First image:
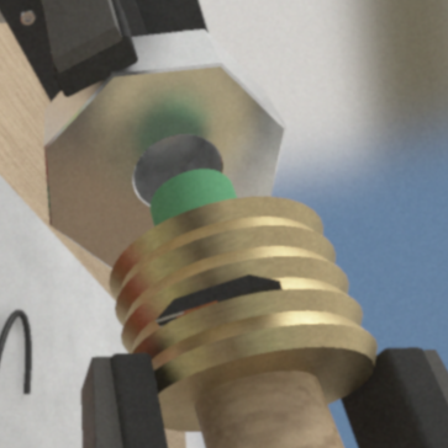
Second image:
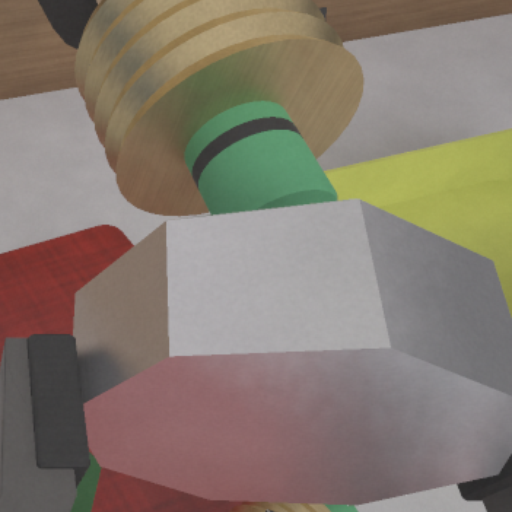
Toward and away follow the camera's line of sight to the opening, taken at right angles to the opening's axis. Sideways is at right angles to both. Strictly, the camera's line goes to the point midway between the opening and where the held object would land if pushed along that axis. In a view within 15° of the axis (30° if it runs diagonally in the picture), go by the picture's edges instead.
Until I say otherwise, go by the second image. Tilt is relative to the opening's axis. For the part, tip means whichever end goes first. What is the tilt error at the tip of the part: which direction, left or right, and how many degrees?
Right, 17°
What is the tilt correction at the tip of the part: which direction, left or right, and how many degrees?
Left, 17°
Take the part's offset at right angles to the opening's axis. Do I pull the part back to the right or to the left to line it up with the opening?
left
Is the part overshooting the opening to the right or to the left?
right
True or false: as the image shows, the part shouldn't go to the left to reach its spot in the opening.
False
